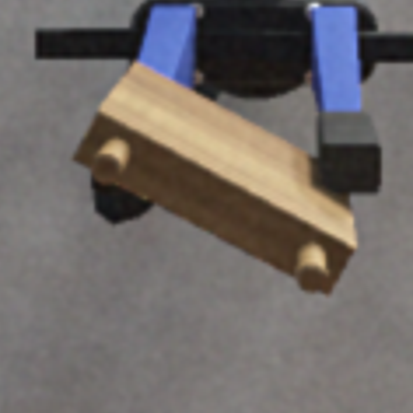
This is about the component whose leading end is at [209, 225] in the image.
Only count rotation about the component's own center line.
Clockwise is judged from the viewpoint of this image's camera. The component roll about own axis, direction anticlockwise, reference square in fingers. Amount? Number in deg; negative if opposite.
-28
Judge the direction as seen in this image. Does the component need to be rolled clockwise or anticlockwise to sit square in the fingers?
Anticlockwise
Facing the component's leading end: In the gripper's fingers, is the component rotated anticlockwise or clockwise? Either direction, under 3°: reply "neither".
Clockwise
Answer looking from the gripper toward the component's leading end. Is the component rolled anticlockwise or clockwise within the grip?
Anticlockwise
